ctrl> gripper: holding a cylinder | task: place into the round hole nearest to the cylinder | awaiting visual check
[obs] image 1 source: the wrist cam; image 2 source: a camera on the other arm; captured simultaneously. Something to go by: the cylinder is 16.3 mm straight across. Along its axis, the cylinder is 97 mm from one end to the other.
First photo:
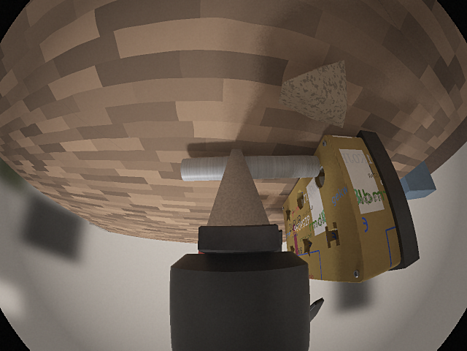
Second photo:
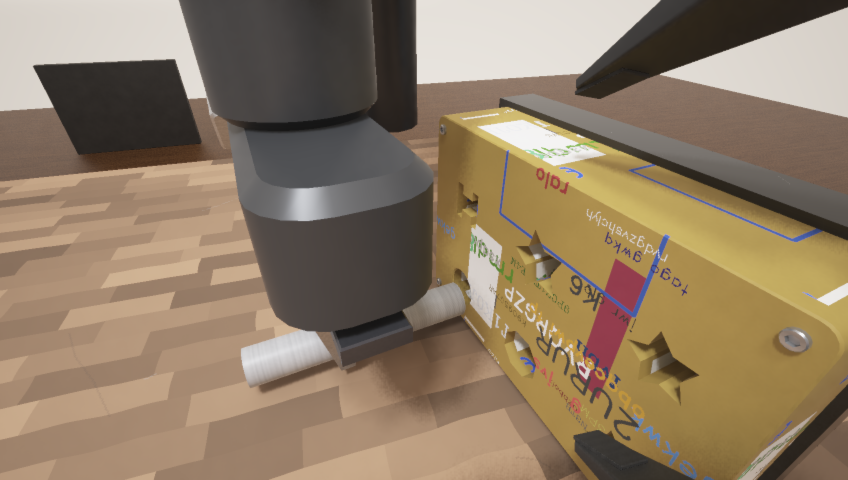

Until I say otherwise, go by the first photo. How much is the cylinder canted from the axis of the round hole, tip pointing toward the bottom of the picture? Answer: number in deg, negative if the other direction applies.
0
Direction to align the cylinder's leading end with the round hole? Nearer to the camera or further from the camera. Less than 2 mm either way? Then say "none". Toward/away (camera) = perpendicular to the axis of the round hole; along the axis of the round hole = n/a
nearer
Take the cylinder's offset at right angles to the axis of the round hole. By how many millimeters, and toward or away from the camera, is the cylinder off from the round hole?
3 mm away from the camera.
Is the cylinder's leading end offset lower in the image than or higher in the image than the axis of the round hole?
higher
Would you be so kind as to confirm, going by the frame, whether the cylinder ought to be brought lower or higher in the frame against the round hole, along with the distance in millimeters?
Lower, 7 mm
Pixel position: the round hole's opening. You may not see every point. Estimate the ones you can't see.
(318, 176)
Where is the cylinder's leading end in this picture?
(315, 166)
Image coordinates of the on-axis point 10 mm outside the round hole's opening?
(306, 176)
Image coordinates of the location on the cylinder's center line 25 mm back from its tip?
(284, 166)
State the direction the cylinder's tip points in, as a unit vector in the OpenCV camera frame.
[1.00, -0.03, -0.02]
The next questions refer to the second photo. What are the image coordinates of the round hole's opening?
(461, 286)
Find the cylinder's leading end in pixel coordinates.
(457, 298)
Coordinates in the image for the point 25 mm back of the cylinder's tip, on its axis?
(410, 313)
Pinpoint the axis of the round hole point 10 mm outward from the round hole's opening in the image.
(443, 292)
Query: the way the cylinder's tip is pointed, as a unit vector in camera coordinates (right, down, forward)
[0.90, -0.23, 0.36]
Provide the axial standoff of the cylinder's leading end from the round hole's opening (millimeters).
1
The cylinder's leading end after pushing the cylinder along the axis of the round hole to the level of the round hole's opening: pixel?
(459, 297)
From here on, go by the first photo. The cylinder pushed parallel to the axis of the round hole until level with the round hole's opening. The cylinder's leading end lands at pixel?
(316, 166)
